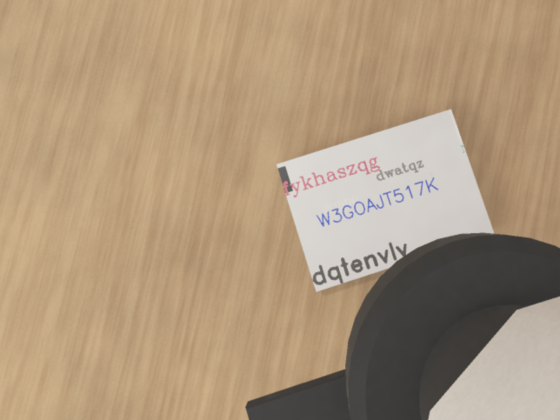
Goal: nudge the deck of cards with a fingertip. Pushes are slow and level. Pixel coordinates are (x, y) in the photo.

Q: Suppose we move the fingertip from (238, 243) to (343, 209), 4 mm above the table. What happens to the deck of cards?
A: It slides along with almost no turn.
